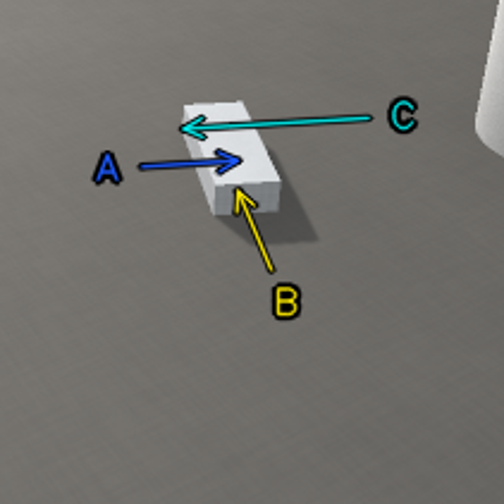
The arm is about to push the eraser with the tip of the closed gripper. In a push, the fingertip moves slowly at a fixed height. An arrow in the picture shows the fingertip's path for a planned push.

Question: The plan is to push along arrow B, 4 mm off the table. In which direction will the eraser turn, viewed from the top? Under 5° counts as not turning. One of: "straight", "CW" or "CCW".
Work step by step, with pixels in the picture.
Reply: The push goes from (271, 270) to (238, 191).
In the picture, it goes mostly up.
The center of mass is at (228, 155).
The push's line passes through the center of mass.
Pushing up, through the center of mass, slides it with almost no turn.
Answer: straight
